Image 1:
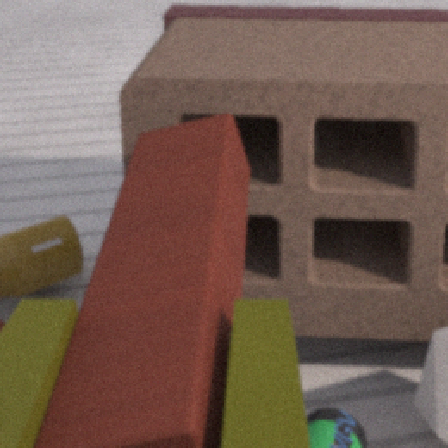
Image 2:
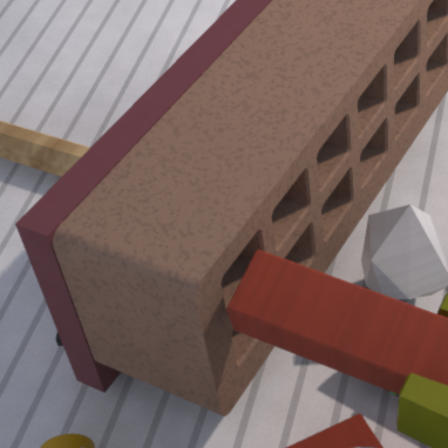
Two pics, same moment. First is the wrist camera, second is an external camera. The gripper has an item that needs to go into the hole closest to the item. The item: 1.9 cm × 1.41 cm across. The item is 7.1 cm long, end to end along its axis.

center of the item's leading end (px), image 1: [194, 153]
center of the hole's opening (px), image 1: [228, 152]
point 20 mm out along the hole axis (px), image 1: [214, 200]
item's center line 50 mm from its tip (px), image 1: [157, 345]
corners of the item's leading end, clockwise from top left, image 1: [136, 133], [231, 110], [251, 172], [158, 193]
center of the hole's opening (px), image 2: [244, 272]
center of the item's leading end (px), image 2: [245, 289]
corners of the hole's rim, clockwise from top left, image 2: [260, 229], [265, 266], [229, 316], [221, 279]
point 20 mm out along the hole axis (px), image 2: [310, 296]
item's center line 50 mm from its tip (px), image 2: [425, 357]
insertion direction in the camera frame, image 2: [-0.87, -0.29, 0.41]
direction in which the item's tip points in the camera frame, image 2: [-0.90, -0.32, 0.29]
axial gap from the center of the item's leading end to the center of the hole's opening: 4.0 mm
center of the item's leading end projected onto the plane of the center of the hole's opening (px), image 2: [232, 284]
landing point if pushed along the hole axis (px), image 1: [198, 144]
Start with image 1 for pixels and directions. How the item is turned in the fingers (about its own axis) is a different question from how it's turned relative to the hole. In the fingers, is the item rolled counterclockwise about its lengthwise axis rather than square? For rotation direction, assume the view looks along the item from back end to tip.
yes
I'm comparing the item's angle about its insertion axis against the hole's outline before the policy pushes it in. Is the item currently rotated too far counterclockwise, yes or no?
Yes.
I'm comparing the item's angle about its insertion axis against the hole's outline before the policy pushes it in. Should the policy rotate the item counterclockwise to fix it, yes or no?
No.
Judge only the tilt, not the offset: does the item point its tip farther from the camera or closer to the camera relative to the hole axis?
closer
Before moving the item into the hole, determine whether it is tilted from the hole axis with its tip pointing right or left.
left
